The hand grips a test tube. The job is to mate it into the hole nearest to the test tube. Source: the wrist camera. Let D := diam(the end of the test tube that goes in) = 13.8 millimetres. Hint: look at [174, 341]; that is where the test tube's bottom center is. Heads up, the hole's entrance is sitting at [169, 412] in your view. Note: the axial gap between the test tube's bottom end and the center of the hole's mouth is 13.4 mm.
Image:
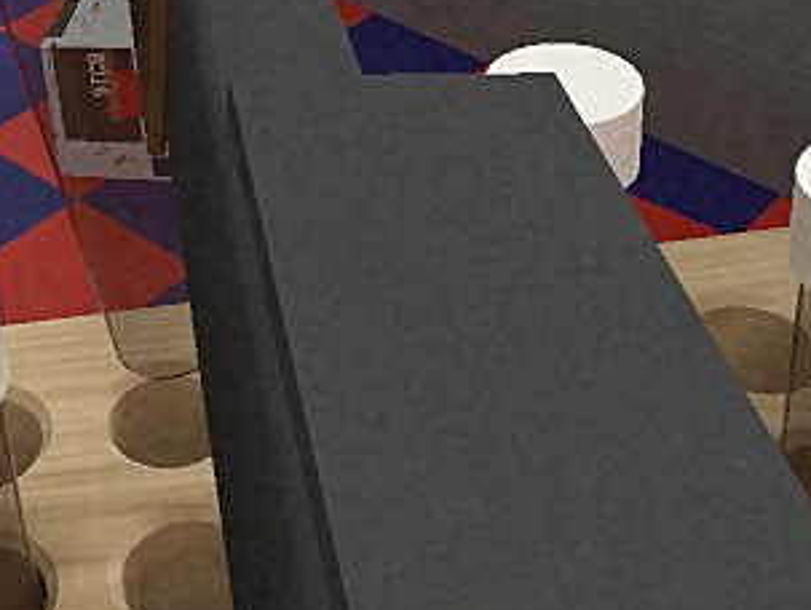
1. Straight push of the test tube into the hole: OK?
Not yet. Tilt the test tube's top 8° right, pivoting on its bottom. Shift the test tube 1.6 mm left and 2.6 mm to the far side. Then guide it straight in.
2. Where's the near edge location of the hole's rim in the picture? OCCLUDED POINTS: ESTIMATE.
[175, 459]
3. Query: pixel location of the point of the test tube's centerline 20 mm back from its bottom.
[131, 205]
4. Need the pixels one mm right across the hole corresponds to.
8.2
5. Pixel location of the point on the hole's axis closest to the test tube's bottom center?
[158, 327]
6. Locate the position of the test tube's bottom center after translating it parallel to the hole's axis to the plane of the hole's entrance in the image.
[184, 426]
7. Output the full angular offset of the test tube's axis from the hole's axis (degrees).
8°
